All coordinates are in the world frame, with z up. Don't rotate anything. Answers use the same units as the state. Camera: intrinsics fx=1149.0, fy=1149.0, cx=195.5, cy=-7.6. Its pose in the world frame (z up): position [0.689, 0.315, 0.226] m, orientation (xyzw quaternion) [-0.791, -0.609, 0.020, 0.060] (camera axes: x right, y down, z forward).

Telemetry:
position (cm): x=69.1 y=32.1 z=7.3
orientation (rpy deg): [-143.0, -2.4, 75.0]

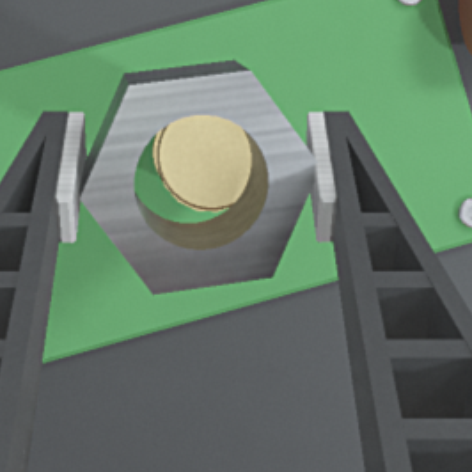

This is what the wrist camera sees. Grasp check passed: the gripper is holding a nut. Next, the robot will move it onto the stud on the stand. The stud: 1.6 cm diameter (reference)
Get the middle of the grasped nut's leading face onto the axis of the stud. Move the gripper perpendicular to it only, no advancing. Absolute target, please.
x=69.1 y=32.4 z=7.3
